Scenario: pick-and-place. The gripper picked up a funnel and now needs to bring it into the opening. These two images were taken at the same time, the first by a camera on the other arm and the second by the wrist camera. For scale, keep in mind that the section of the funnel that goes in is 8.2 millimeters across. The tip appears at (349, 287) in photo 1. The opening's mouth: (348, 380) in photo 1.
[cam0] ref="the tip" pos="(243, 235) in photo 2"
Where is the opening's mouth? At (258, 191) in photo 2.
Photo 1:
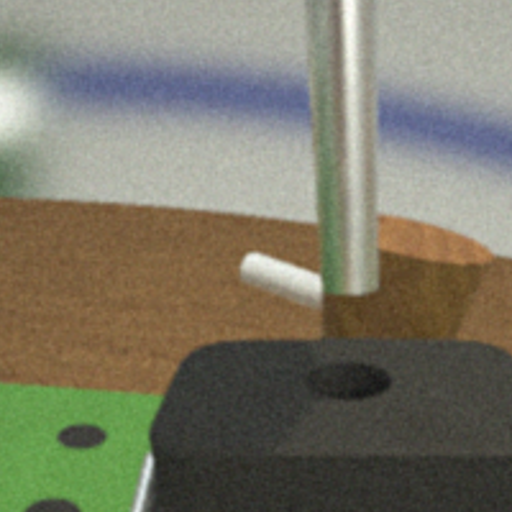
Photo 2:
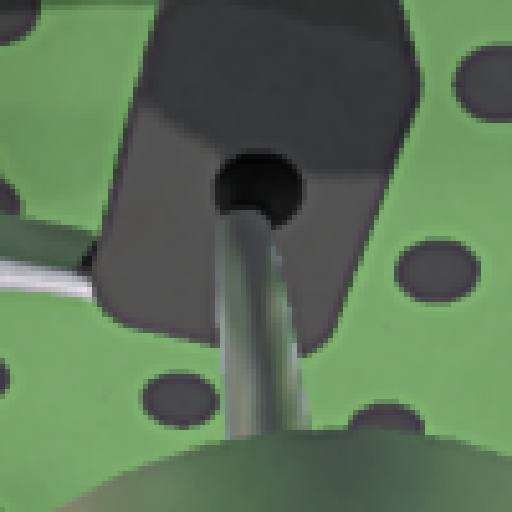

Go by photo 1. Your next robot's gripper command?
Swing the funnel's back end 4° to the near side, pivoting on its tip. Move the funnel 1.7 mm to the far side. Then push it straight in.
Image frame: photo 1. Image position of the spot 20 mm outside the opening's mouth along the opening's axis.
(348, 223)
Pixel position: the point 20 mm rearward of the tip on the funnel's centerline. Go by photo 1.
(344, 114)
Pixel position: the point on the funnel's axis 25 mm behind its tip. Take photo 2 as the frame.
(257, 344)
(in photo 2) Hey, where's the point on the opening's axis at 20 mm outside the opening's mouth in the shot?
(257, 267)
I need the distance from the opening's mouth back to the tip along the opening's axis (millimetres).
12.7
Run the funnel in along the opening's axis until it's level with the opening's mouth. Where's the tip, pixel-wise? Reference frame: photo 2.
(244, 188)
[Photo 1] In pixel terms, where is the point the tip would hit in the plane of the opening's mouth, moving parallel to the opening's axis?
(349, 386)
